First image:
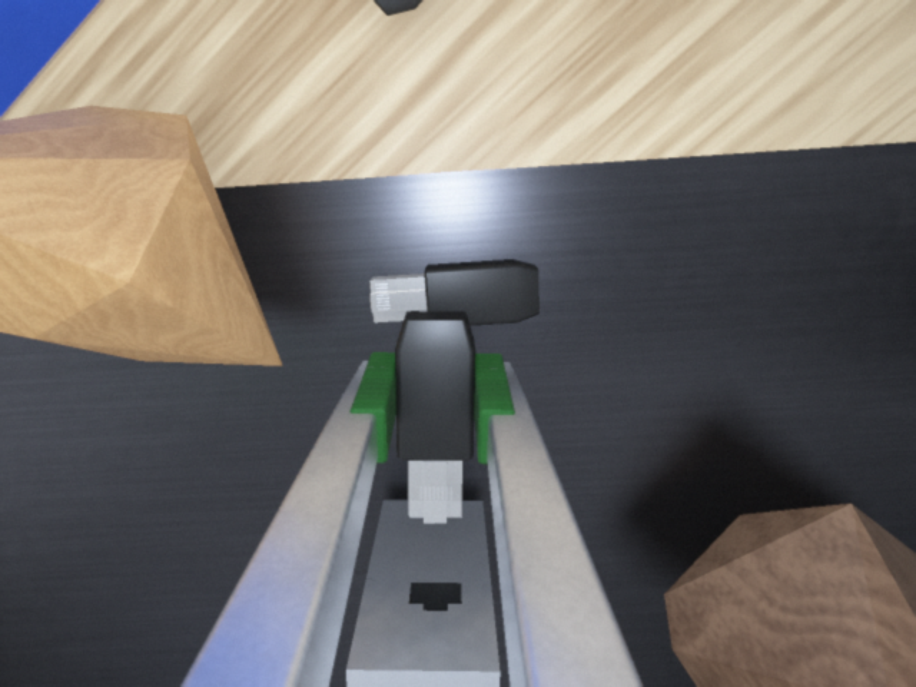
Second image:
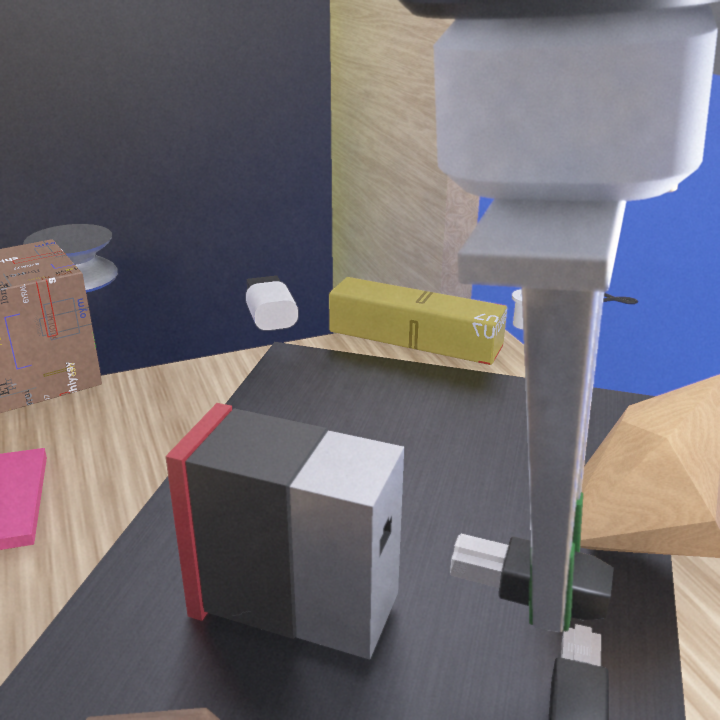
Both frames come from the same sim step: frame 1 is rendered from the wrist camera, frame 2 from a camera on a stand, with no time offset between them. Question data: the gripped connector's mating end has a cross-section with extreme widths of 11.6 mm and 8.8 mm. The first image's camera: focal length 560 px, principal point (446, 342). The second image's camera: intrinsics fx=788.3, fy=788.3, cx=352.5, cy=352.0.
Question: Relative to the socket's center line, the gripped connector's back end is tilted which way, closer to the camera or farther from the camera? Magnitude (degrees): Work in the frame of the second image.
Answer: 0.0 deg
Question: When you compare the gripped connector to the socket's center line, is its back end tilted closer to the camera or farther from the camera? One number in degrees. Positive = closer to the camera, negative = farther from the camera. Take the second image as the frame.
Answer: 0.0
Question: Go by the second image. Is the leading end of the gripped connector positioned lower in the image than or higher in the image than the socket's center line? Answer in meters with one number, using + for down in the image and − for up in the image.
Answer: 0.0001
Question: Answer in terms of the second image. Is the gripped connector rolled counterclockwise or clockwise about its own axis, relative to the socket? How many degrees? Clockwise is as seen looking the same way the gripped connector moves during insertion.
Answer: 0.0 deg
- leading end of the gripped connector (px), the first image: (435, 509)
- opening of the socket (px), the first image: (435, 593)
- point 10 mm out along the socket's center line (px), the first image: (435, 556)
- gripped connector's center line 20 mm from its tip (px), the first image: (435, 428)
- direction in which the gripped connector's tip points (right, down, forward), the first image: [-0.01, 0.97, 0.26]
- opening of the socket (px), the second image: (385, 536)
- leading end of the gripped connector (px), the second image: (455, 554)
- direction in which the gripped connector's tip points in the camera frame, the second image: [-0.94, -0.17, 0.30]
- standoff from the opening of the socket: 0.0220 m
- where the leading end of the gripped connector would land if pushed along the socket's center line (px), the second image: (385, 536)
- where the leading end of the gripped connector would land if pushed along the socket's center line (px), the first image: (435, 592)
